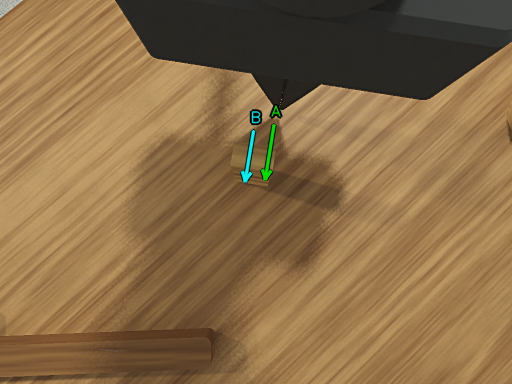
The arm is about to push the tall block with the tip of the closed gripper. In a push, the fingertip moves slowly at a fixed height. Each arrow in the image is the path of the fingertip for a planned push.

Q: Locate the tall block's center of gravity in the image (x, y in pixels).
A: (253, 167)
